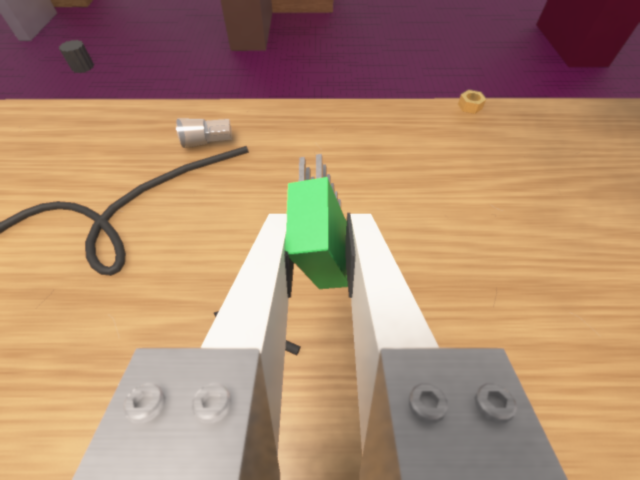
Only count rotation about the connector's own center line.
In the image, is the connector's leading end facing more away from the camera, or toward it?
Away
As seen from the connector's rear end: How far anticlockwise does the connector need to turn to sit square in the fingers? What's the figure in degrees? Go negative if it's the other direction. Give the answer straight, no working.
-15
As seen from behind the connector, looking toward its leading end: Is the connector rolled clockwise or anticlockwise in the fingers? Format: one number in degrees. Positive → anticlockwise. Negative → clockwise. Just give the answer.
15
